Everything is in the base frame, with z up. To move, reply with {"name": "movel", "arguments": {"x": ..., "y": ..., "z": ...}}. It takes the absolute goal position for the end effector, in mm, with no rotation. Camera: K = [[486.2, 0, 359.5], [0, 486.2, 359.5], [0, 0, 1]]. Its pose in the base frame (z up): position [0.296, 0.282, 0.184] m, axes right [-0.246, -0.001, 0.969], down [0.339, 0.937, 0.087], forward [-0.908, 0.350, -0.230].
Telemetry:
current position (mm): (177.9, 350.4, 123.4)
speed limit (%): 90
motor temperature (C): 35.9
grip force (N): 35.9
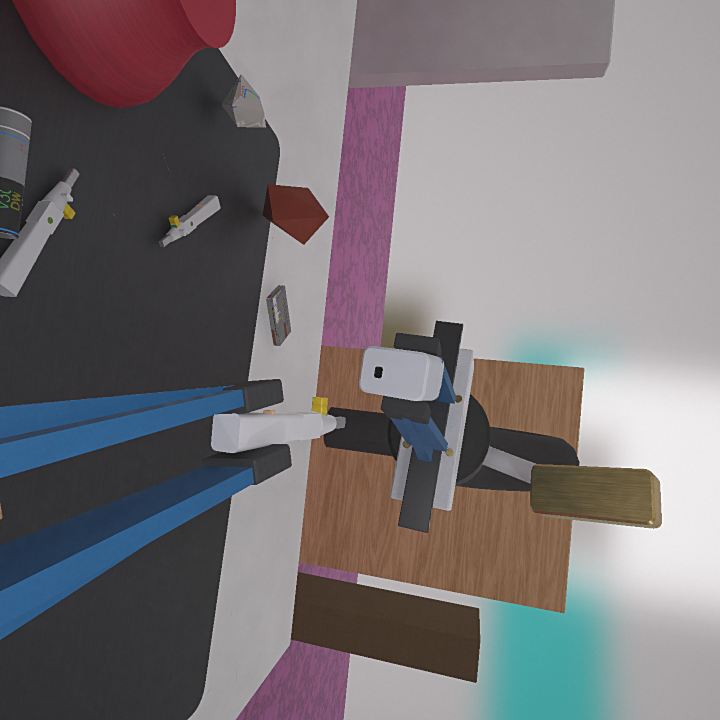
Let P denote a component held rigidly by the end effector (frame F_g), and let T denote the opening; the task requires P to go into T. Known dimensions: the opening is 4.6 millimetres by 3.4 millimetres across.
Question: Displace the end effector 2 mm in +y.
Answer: {"name": "movel", "arguments": {"x": 177.9, "y": 352.4, "z": 123.4}}
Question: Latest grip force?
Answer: 35.9 N
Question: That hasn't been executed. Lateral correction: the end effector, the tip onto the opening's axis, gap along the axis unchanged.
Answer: {"name": "movel", "arguments": {"x": 171.8, "y": 329.9, "z": 136.2}}
